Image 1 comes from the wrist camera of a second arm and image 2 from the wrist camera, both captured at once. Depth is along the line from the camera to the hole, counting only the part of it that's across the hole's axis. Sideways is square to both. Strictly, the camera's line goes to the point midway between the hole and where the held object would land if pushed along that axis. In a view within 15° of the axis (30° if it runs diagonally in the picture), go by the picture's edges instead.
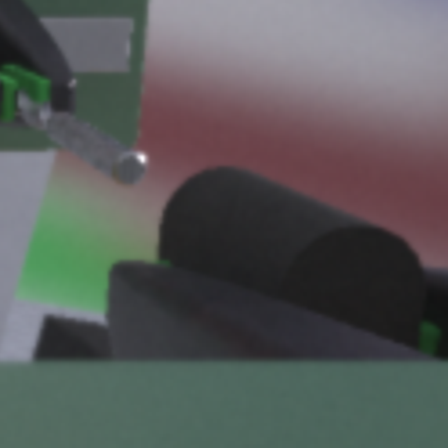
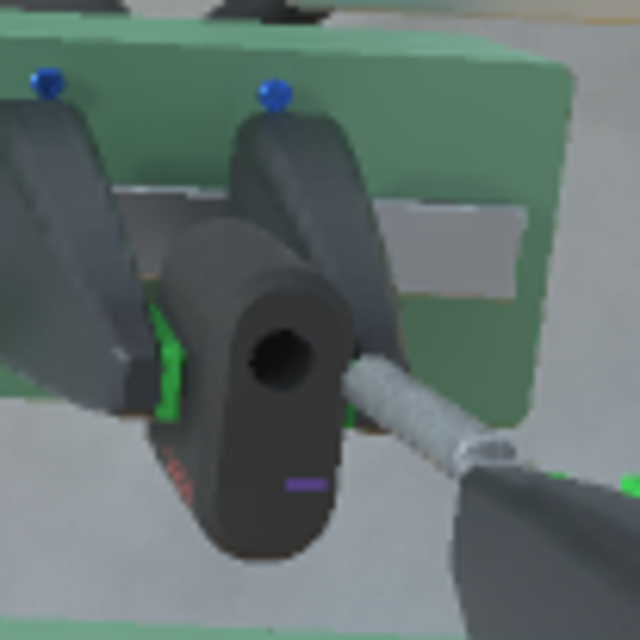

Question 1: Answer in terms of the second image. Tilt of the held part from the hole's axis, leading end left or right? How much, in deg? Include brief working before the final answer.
Leading end at (369, 382)
20 mm back along its center line: (442, 434)
If it were straight, that would be at (437, 443)
The difference has a component of 4.1 px right
At about 11.98 px/mm, that's 4.1 / 11.98 = 0.3 mm
Its back end leans asin(0.3 / 20) = 1° that way, so its leading end points left
Answer: 1 degree left

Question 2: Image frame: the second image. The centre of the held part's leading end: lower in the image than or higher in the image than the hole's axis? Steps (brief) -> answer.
Leading end at (369, 382), hole at (281, 360)
Gap along the axis ≈ 23.4 mm
Pushed straight in, it lands at (305, 325)
Its miss has a component of 35.8 px up in the image
Scale that way ≈ 9.33 px/mm
Offset = 35.8 / 9.33 = 3.8 mm
Answer: higher
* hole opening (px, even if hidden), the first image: (214, 238)
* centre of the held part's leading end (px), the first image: (130, 170)
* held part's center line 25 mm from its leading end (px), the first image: (71, 132)
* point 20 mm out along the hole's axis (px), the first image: (151, 202)
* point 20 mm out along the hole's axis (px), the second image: (333, 412)
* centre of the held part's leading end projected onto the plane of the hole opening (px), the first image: (201, 208)
